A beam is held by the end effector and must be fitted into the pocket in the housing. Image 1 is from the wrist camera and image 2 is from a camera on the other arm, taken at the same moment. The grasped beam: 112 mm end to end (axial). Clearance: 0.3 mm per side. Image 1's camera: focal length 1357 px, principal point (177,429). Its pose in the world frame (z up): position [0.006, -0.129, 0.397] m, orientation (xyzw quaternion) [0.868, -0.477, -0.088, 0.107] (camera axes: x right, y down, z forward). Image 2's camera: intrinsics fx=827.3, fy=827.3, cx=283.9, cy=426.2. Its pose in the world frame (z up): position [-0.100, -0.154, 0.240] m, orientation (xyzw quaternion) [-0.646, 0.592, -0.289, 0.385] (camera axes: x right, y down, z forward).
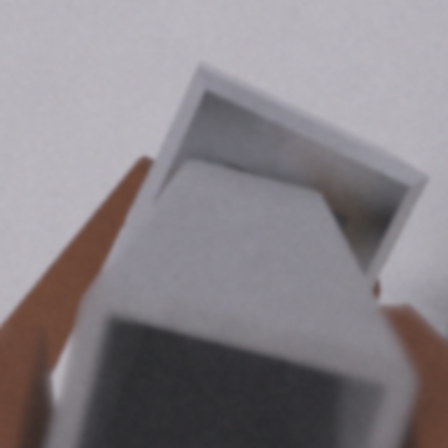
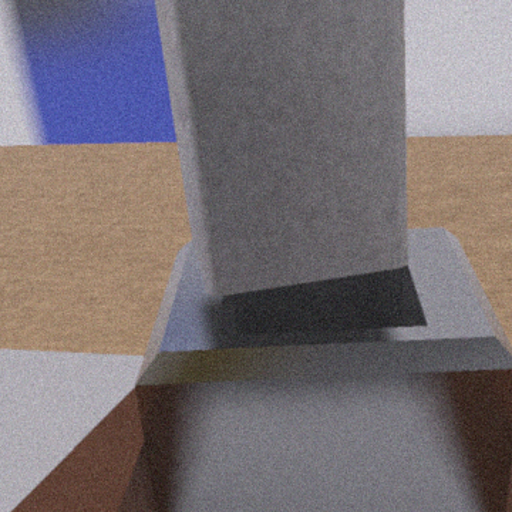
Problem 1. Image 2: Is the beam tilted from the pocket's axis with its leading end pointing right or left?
right
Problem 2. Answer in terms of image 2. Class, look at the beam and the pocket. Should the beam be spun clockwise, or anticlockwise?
clockwise
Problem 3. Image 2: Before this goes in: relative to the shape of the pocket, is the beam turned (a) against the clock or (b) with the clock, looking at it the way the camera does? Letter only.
a
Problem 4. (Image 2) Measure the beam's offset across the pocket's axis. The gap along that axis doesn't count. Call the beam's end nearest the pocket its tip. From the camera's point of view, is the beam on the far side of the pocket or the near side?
The far side
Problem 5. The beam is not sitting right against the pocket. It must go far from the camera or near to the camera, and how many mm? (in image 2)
Near to the camera, by 1 mm.
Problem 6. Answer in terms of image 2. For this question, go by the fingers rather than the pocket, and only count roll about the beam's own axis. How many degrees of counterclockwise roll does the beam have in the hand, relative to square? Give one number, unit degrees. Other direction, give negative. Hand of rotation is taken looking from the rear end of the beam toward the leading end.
-18
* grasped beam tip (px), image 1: (236,245)
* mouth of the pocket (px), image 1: (251,252)
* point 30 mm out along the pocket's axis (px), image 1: (258,290)
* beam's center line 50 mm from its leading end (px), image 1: (230,306)
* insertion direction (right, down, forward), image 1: [0.02, -0.28, 0.96]
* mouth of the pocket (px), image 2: (318,289)
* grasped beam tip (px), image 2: (291,247)
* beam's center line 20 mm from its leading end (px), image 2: (273,42)
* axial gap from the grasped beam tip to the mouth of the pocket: 5 mm
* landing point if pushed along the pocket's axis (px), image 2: (293,288)
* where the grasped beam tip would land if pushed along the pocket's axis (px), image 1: (236,241)
